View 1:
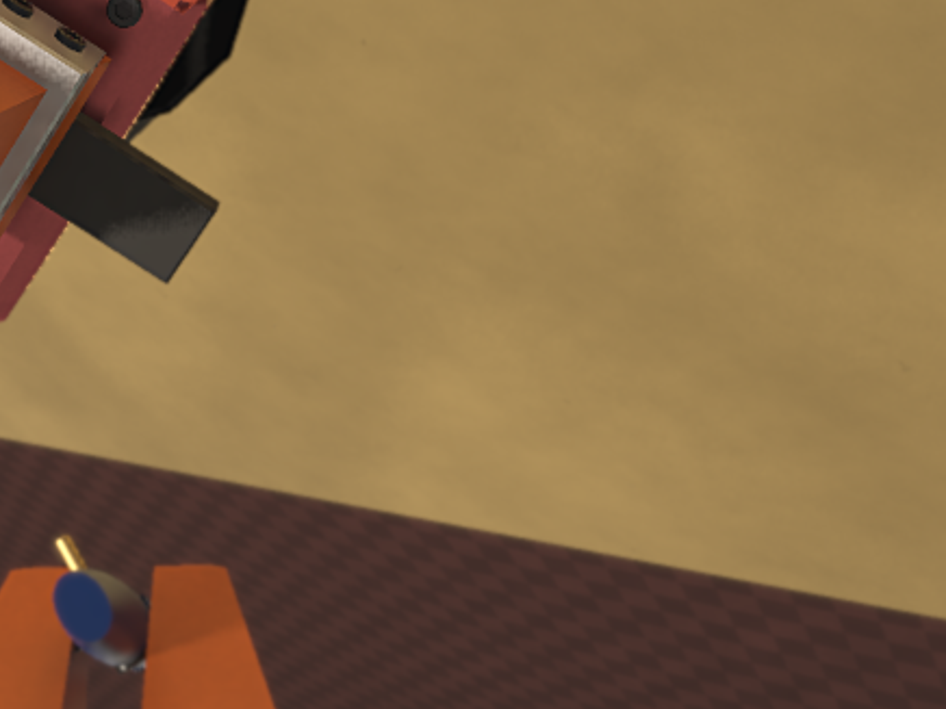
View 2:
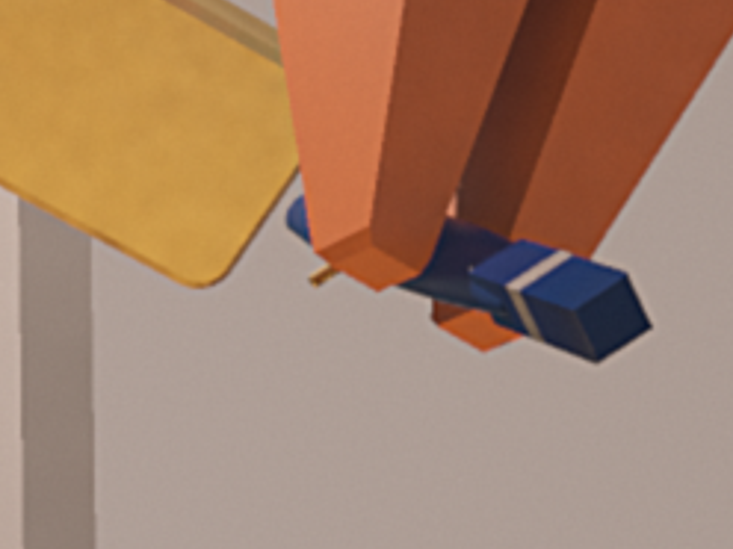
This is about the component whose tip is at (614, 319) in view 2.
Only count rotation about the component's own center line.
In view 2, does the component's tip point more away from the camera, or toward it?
toward

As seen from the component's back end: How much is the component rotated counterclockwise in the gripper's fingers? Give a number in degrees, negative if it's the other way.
30

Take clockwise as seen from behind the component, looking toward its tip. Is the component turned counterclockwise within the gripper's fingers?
yes

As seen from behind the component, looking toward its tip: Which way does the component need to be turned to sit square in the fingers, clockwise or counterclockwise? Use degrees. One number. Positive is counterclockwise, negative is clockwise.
-30

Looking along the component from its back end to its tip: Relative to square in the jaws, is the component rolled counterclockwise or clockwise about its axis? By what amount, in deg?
counterclockwise, 30°
